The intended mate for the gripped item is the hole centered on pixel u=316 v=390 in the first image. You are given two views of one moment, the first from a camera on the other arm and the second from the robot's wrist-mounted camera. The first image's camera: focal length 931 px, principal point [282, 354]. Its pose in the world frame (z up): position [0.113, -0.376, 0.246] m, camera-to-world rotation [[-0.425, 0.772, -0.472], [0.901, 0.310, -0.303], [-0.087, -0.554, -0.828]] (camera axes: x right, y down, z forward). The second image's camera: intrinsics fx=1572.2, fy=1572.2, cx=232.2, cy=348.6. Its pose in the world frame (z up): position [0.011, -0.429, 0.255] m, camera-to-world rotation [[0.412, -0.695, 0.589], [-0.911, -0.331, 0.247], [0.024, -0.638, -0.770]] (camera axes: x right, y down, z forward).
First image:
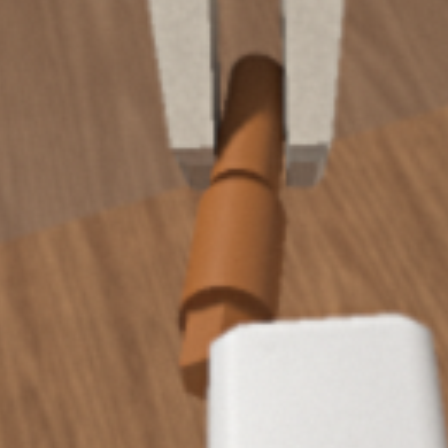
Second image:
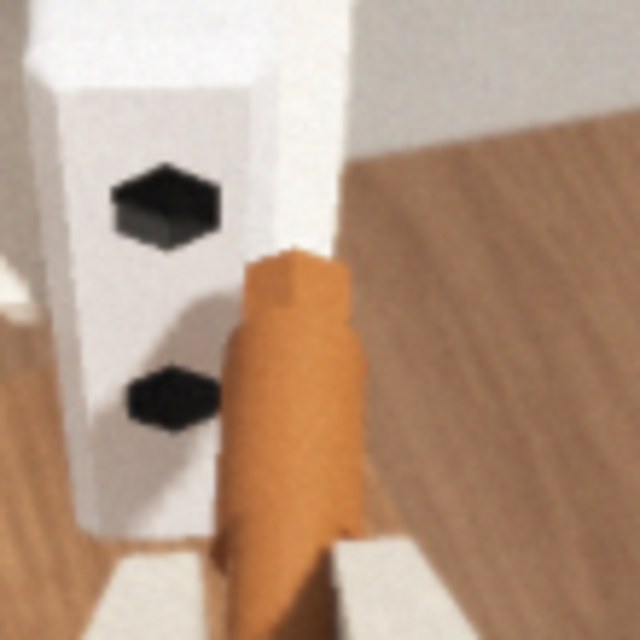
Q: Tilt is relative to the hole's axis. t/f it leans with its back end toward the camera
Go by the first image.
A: false

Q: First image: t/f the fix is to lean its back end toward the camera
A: true

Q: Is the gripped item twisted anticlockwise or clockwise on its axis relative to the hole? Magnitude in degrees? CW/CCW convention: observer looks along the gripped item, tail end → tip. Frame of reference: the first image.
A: anticlockwise, 4°

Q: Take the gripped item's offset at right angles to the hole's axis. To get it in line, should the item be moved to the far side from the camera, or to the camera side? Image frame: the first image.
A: To the camera side, 4 mm.

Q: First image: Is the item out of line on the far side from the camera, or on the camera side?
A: On the far side from the camera, 4 mm.

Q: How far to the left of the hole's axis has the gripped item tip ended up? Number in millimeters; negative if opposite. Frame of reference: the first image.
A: +8

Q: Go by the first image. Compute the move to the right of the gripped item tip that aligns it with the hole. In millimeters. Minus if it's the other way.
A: +8

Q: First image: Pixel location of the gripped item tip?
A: [219, 382]

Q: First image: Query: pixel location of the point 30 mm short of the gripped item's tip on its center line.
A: [250, 161]

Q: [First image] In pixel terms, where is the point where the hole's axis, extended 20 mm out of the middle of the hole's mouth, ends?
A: [305, 206]

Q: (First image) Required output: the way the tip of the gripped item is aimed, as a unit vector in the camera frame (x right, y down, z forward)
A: [-0.07, 0.78, -0.62]

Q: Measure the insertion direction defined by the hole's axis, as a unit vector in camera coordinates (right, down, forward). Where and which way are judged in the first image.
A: [0.03, 0.85, -0.53]

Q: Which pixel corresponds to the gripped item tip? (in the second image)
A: [296, 281]

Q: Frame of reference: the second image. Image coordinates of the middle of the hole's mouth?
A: [166, 209]

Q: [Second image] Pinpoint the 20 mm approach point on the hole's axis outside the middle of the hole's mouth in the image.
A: [173, 445]

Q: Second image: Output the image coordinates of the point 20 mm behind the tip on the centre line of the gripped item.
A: [287, 546]

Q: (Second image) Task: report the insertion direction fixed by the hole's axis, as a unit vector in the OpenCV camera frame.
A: [-0.05, -0.75, 0.66]

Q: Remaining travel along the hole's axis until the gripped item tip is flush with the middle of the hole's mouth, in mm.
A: 4 mm

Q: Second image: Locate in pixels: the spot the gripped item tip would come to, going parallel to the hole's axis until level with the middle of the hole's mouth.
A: [292, 244]

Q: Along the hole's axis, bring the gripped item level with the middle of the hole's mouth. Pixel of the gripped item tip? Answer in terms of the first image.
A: [219, 417]

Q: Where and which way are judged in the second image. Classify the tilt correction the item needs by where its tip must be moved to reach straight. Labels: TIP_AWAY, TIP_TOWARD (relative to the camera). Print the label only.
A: TIP_AWAY

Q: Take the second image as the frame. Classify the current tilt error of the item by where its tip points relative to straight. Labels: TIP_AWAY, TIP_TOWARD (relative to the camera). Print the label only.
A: TIP_TOWARD

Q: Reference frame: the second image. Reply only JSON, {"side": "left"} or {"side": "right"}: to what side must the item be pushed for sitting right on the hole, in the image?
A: {"side": "left"}
